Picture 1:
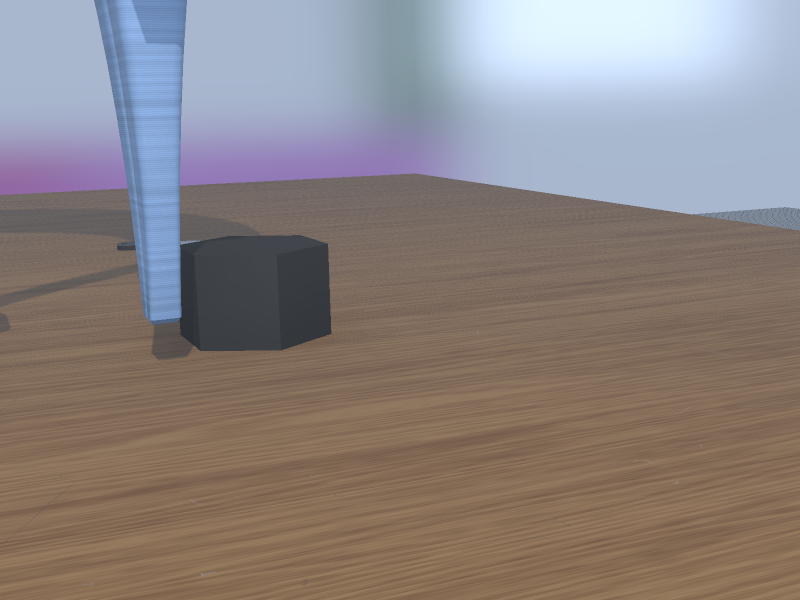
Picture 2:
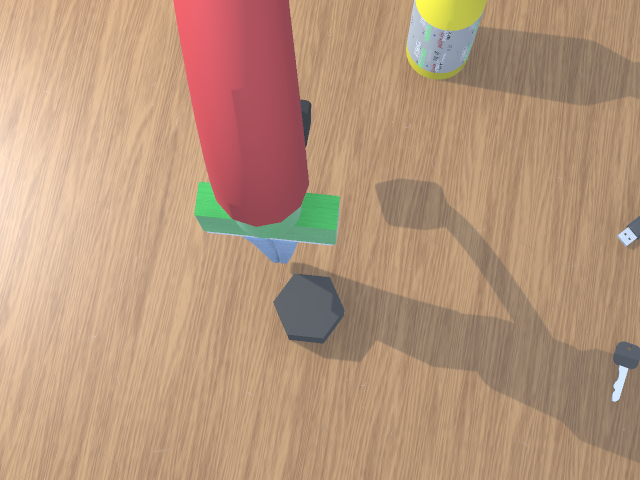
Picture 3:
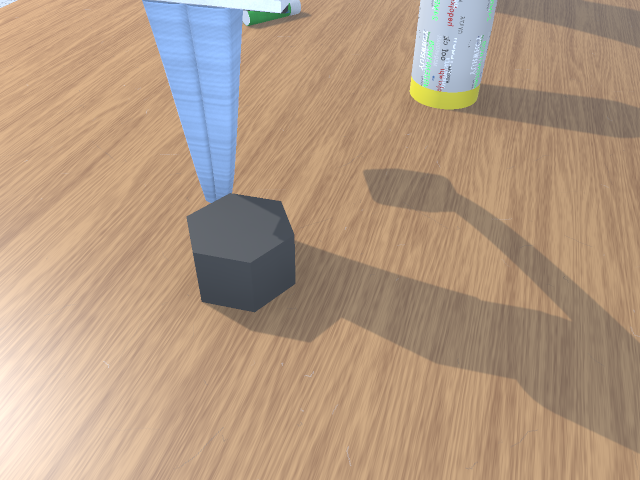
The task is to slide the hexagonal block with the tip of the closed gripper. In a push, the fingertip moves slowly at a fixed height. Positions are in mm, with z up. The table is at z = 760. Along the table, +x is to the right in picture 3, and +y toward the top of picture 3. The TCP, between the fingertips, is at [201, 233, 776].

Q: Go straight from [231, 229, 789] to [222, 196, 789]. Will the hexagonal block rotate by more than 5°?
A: No
